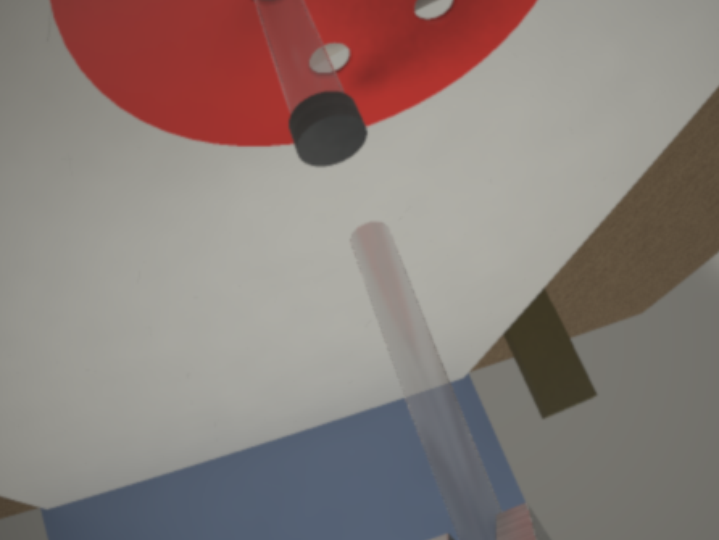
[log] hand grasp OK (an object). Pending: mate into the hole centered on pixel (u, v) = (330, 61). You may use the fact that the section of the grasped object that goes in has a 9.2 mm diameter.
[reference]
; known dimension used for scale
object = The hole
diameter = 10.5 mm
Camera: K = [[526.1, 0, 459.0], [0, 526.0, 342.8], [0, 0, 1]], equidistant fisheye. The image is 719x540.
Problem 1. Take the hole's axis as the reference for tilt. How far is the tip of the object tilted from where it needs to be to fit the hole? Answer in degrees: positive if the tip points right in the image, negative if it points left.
+2°
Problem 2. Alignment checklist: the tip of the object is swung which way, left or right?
right
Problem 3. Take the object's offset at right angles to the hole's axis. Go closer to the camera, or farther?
Closer.
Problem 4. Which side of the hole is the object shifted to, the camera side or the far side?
The far side, 11.7 mm.
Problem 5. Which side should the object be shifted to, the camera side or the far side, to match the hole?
The camera side, 11.7 mm.
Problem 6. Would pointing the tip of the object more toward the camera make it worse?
No
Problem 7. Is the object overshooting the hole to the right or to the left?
left
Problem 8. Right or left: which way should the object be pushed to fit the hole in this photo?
It should be pushed to the right.
